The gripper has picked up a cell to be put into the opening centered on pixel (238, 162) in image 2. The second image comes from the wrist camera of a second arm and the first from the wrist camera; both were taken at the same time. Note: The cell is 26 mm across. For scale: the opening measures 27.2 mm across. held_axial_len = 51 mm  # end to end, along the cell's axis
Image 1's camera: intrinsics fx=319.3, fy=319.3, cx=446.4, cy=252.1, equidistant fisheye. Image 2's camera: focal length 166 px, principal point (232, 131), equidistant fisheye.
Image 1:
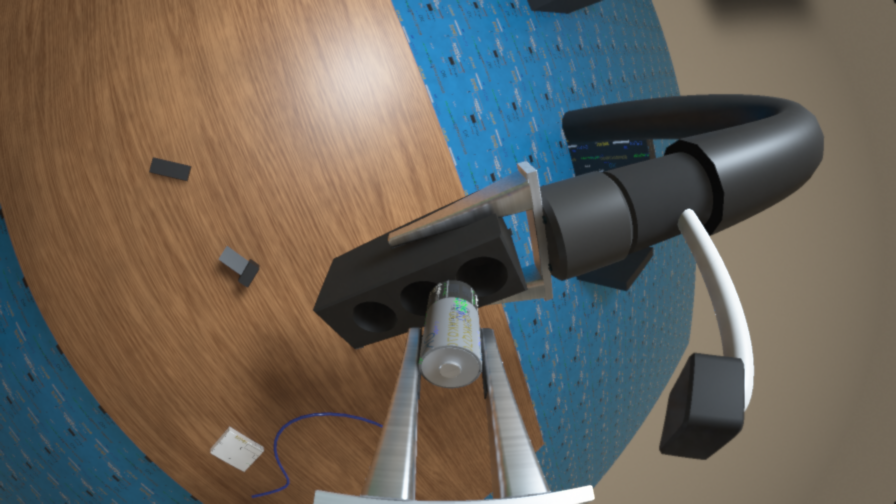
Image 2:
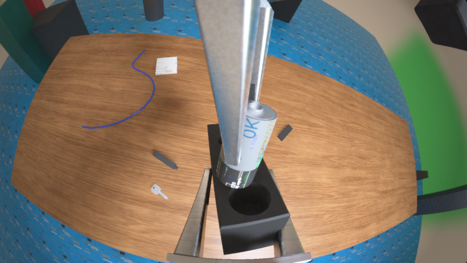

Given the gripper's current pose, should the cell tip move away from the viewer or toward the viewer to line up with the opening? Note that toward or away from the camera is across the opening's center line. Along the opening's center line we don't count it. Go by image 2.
Away

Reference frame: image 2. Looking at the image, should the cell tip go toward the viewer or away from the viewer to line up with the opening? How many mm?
15.2 mm away

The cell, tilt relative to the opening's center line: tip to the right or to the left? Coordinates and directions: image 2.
Left

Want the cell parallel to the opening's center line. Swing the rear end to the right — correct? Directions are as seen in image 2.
No

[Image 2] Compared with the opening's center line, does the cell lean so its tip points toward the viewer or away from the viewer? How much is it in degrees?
0.0°
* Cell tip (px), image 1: (453, 300)
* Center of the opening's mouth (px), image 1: (424, 299)
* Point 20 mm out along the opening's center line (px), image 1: (423, 327)
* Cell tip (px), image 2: (234, 174)
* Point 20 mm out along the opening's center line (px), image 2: (239, 141)
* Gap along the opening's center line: 2.5 mm
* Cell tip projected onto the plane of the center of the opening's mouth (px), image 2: (234, 176)
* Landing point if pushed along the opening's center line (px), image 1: (452, 297)

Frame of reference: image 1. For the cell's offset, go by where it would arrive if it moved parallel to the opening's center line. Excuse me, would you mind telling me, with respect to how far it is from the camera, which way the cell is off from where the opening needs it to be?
Too near the camera

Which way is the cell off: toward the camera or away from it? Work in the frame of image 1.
Toward the camera, 1.6 mm.
